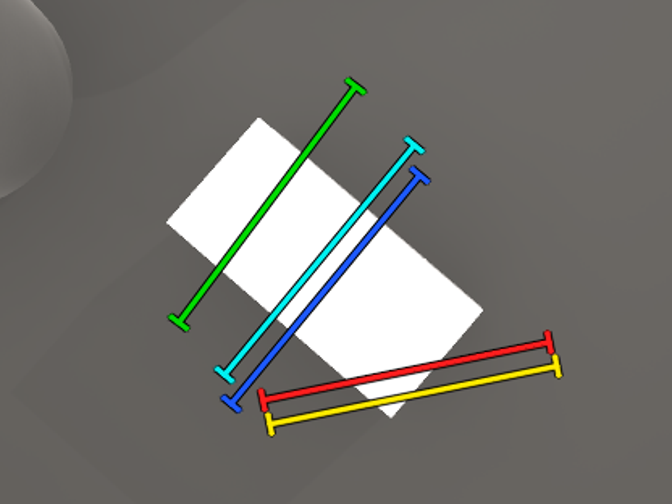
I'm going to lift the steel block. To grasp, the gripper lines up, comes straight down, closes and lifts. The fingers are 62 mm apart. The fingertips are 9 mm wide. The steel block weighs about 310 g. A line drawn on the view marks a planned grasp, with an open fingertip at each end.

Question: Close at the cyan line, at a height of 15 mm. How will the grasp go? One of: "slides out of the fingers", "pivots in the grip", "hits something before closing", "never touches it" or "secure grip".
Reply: secure grip
